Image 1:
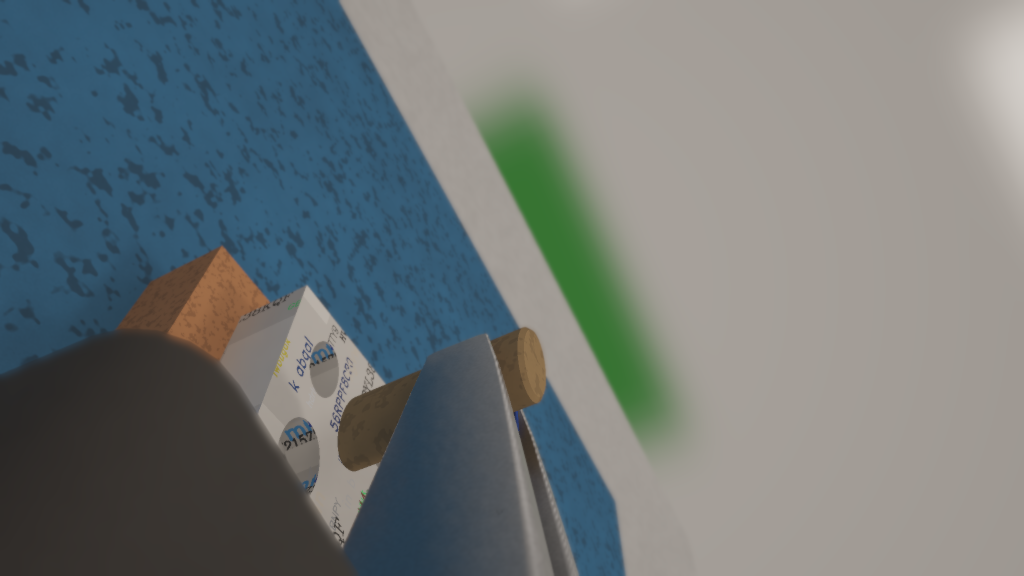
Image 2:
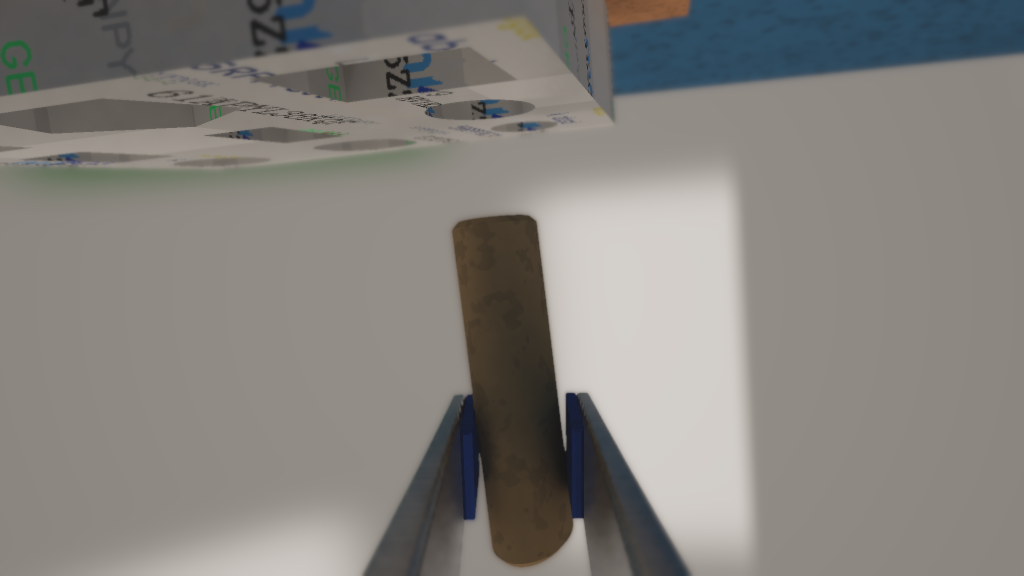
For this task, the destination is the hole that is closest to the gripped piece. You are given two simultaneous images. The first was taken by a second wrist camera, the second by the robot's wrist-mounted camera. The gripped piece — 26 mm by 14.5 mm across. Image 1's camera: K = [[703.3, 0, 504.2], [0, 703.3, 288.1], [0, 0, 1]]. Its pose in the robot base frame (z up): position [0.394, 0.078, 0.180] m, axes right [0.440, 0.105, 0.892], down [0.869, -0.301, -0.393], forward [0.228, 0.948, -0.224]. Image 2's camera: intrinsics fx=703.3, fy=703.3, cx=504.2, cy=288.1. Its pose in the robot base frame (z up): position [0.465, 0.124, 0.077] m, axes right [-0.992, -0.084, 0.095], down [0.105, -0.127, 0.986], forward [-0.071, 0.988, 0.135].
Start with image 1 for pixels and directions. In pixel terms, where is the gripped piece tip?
(353, 433)

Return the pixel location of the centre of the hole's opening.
(298, 458)

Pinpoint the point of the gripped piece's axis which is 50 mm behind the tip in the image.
(508, 372)

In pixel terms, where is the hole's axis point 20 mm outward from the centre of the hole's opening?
(357, 434)

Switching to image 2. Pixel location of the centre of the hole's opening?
(481, 110)

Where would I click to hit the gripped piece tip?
(494, 219)

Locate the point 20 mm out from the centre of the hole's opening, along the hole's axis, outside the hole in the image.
(492, 226)

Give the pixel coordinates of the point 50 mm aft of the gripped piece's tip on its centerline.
(528, 494)

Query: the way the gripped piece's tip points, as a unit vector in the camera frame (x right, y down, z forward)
[-0.12, -0.99, -0.05]

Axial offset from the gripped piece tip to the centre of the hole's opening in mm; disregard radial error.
19 mm

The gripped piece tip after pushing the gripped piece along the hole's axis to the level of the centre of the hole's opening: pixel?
(484, 110)

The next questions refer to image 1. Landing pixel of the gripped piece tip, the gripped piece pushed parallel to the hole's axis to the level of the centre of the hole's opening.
(298, 456)

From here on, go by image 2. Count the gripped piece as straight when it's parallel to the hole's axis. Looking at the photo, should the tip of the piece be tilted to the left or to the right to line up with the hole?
To the right.

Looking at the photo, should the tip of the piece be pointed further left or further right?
It should be pointed further right.

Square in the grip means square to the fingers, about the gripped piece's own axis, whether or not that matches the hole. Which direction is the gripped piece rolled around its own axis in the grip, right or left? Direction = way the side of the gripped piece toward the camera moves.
left

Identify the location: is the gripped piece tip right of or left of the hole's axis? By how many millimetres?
0 mm

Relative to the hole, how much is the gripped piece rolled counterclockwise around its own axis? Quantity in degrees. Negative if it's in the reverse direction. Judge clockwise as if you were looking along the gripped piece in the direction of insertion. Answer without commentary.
-1

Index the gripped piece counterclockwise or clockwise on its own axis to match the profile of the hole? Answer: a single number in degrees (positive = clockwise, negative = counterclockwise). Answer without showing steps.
-1

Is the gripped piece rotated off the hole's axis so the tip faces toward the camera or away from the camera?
away

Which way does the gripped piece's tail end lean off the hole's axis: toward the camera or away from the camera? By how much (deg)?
toward, 5°

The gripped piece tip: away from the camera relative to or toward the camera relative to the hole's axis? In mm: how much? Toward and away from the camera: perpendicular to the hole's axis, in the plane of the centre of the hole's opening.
away, 1 mm

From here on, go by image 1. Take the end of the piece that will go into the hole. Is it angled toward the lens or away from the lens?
Away from the lens

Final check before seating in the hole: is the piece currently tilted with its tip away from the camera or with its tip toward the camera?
It is tilted with its tip 5° away from the camera.

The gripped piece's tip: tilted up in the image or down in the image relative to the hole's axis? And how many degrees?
up, 1°

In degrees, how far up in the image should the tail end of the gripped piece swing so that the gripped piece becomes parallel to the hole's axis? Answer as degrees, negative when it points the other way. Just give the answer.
1
